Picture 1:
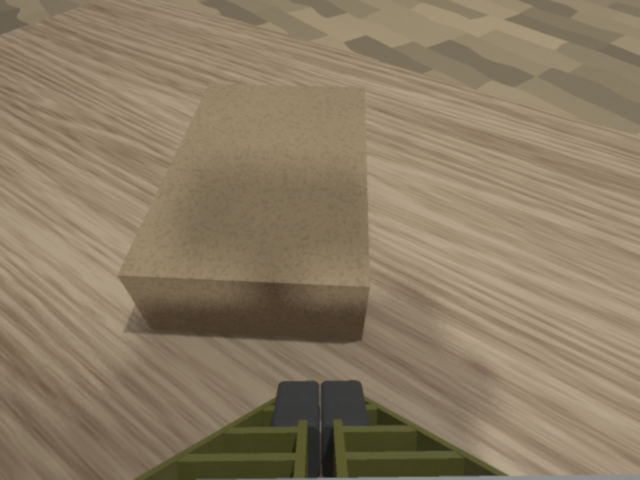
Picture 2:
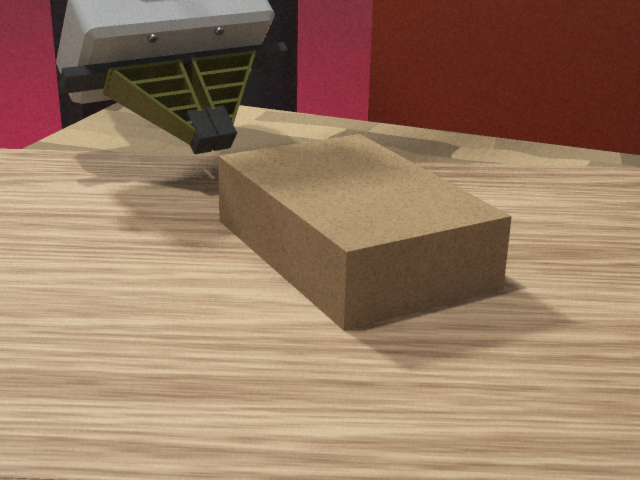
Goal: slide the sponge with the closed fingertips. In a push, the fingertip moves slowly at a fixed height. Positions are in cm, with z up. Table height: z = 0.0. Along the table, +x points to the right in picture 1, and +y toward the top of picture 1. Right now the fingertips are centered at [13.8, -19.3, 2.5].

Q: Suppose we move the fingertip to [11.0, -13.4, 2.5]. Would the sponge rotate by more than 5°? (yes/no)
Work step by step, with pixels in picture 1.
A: The push goes from [320, 404] to [237, 224].
In picture 1, it goes mostly up.
The center of mass is at [273, 191]. Projected to the push's height, it's at [270, 171].
The push's line passes left of the center of mass.
Pushing up, left of the center of mass, turns it clockwise.
Answer: yes

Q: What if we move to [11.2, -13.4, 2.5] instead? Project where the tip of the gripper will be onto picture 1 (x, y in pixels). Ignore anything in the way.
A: [243, 225]
